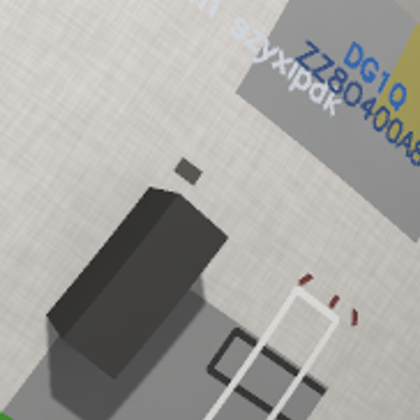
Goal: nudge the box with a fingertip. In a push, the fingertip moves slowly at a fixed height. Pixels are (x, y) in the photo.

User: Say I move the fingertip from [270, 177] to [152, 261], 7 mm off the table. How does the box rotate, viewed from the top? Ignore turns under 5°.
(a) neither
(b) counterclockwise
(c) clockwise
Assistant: a
